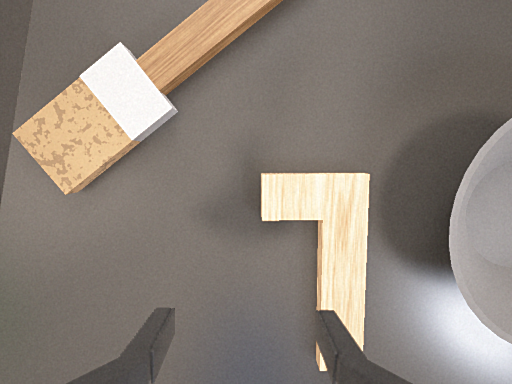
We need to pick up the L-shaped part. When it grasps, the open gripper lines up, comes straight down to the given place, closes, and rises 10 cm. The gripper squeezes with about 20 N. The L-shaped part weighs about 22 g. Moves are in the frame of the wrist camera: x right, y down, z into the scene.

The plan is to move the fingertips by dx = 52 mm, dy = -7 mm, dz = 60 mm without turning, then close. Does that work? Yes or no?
No

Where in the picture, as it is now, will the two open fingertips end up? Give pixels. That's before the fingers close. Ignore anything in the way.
[300, 261] and [389, 263]

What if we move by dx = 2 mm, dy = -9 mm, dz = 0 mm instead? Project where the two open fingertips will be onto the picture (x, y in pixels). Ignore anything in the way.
[181, 294] and [321, 296]
